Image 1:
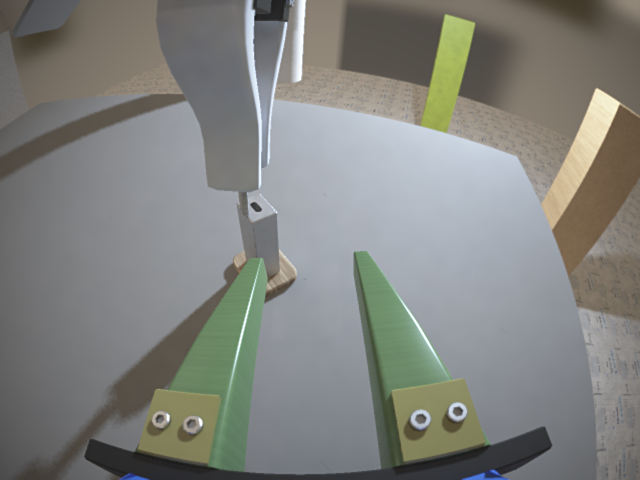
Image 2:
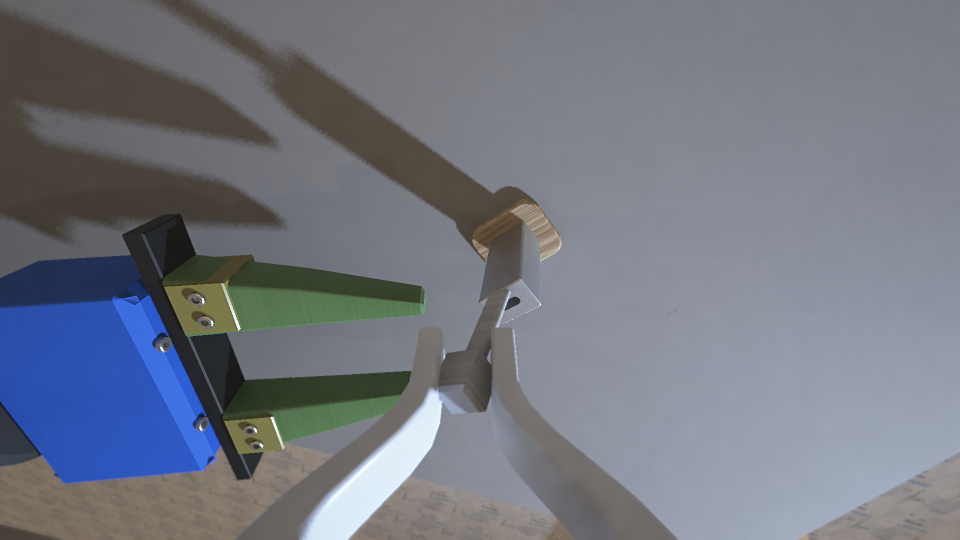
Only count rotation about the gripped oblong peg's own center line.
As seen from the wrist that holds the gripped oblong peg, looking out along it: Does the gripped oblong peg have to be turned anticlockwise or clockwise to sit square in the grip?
Clockwise

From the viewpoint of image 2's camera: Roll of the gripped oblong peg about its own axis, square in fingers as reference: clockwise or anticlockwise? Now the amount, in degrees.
Anticlockwise, 29.1°

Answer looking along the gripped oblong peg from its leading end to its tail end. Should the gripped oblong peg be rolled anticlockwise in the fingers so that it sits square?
Yes

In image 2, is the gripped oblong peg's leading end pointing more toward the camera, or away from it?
Away

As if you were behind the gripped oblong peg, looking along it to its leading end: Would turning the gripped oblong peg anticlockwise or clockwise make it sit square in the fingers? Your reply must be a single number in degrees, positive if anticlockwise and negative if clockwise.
-29.1
